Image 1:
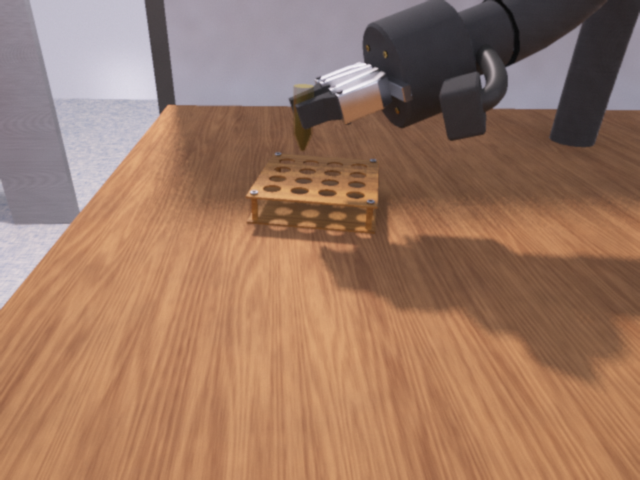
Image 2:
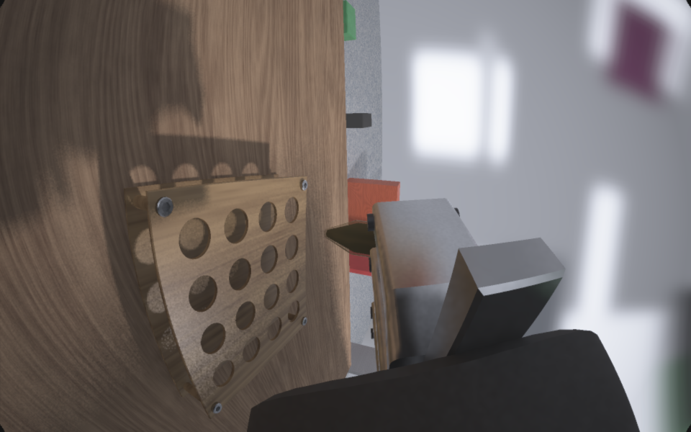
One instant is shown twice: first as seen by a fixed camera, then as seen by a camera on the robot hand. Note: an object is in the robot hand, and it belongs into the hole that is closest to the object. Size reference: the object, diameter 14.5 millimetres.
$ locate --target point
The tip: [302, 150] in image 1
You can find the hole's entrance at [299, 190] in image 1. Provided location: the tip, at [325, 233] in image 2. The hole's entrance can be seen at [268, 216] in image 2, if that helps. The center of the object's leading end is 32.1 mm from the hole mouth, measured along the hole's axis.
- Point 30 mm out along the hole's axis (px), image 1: [300, 154]
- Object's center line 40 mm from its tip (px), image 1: [303, 97]
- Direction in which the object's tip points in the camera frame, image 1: [-0.03, 0.88, 0.48]
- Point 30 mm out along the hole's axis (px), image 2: [323, 224]
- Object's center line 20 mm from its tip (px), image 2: [370, 239]
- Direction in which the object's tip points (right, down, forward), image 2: [-0.94, -0.11, 0.33]
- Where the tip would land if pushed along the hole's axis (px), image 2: [266, 223]
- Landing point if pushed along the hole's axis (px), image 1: [302, 189]
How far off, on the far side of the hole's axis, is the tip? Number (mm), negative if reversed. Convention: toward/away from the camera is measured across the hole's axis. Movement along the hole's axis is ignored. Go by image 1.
+3
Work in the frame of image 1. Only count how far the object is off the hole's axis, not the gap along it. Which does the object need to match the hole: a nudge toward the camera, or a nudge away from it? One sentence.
It needs a nudge toward the camera.
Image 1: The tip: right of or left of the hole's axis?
Right
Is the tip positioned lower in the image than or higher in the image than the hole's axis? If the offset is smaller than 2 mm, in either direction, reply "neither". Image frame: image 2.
Lower
